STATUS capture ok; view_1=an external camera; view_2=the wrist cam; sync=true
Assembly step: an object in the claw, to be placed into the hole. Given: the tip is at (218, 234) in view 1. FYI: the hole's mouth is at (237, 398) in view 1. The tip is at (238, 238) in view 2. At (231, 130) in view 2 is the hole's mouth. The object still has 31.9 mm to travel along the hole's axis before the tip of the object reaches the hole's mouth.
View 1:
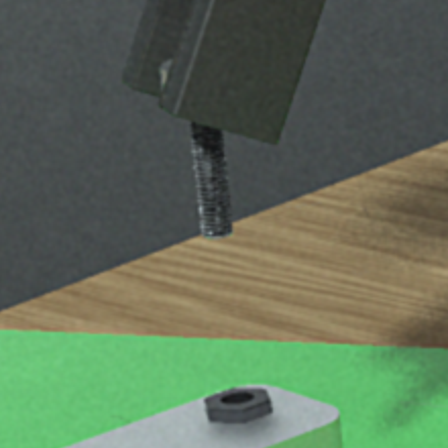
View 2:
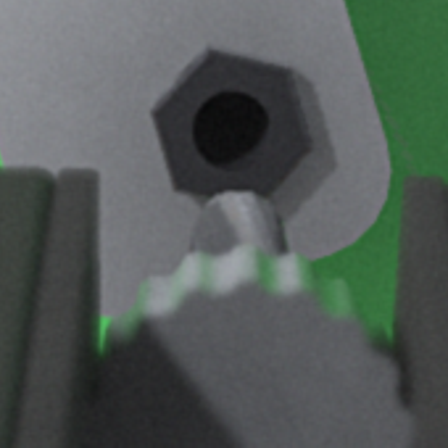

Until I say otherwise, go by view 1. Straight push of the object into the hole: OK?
Yes. It's lined up and straight, so push it straight in.
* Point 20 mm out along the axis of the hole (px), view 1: (225, 296)
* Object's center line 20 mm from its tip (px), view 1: (206, 129)
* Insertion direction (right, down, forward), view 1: [0.10, 0.94, 0.32]
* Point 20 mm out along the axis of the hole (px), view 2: (233, 190)
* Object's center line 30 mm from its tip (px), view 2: (246, 429)
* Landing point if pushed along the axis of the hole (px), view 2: (234, 131)
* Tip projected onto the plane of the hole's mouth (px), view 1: (237, 397)
